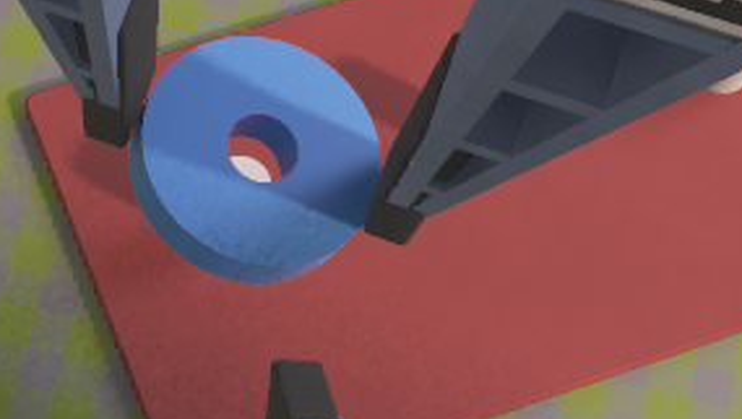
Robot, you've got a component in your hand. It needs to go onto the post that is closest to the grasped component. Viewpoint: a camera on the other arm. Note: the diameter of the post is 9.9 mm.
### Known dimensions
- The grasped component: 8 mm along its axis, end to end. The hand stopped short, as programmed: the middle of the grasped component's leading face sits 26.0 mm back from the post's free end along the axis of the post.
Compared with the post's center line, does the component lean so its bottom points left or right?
left
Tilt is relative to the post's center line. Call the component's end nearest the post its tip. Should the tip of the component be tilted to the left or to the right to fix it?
The tip should be tilted to the right.
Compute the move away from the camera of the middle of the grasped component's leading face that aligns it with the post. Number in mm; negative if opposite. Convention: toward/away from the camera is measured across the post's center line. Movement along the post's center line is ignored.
11.1
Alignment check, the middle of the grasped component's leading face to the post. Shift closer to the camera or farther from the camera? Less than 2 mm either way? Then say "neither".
farther
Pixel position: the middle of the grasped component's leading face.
[245, 169]
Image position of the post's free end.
[240, 182]
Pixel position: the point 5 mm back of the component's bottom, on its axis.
[256, 156]
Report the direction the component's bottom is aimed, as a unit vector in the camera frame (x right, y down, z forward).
[-0.16, 0.34, 0.93]
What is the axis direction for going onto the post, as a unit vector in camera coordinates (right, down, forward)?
[0.01, 0.41, 0.91]
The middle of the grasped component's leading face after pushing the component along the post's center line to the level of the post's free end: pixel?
[224, 241]
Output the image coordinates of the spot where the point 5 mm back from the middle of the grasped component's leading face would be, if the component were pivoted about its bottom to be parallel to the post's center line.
[249, 153]
